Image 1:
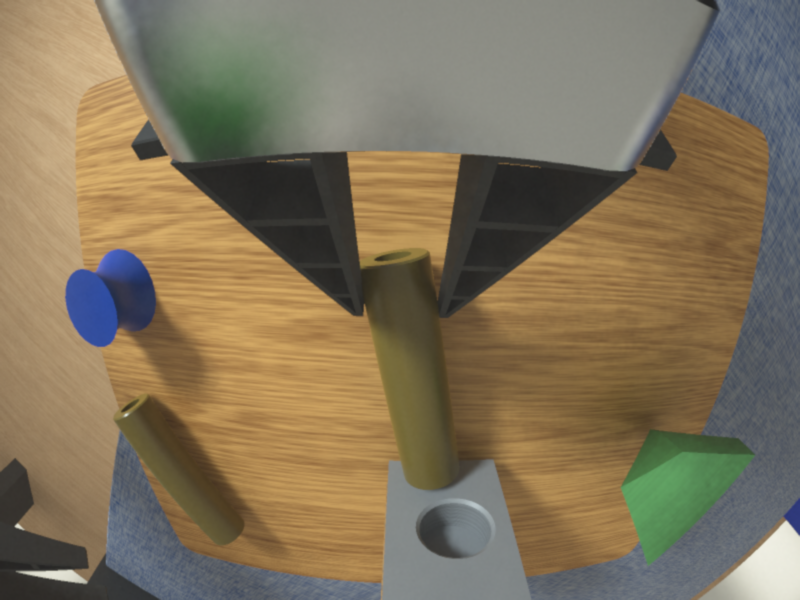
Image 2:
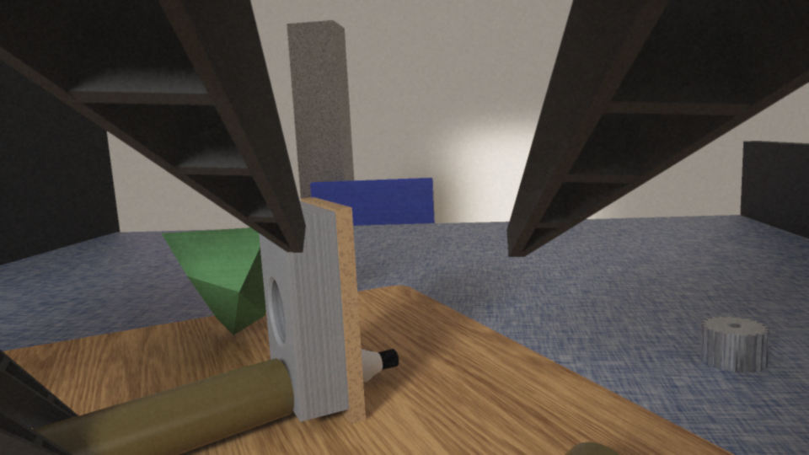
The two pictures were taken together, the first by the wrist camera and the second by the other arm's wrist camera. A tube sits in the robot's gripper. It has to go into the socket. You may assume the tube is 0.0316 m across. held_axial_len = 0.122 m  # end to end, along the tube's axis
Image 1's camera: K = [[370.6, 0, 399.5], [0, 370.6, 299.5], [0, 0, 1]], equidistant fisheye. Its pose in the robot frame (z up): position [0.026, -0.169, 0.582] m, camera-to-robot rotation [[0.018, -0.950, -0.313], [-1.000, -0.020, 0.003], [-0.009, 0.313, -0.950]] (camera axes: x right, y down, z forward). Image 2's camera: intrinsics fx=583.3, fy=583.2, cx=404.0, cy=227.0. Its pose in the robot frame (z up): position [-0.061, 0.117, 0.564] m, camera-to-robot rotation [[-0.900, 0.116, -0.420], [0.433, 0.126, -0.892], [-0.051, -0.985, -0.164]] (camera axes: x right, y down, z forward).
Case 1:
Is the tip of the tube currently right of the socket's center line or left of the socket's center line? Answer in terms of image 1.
Left
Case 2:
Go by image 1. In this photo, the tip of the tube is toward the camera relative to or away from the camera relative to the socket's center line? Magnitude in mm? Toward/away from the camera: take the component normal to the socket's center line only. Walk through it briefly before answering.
Image 1: tip at (431, 469), socket at (456, 526)
Image 2: tip at (281, 386), socket at (276, 312)
Let g be the gap along the axis, d the offset away from image 1's camera, and s the offset to the right in image 1
s ≈ -16.9 mm
In image 1 it looks 30.2 mm out along the axis: 0.61 g + 0.79 d + 0.06 s = 30.2
In image 2 it looks 3.4 mm out along the axis: 0.98 g + 0.09 d + 0.18 s = 3.4
Solving: g = 3.2 mm, d = 37.1 mm
=> Away, 37.1 mm
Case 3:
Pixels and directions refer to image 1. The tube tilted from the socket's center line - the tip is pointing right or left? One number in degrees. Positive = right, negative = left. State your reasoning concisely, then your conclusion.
Tip at (431, 469)
50 mm back along its center line: (418, 398)
If it were straight, that would be at (437, 397)
The difference has a component of 18.9 px left
At about 2.02 px/mm, that's 18.9 / 2.02 = 9.4 mm
Its back end leans asin(9.4 / 50) = 11° that way, so its tip points right
=> 11
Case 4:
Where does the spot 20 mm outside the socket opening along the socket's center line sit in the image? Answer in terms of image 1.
(460, 501)
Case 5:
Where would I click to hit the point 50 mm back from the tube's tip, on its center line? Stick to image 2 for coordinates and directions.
(189, 416)
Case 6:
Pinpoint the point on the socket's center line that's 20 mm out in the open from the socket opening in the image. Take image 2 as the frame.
(239, 318)
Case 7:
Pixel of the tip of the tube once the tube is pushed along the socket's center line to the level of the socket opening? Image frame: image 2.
(286, 385)
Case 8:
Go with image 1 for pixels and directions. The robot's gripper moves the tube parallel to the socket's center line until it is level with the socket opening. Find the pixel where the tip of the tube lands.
(431, 473)
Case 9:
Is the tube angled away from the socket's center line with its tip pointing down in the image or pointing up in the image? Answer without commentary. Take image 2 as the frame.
Up
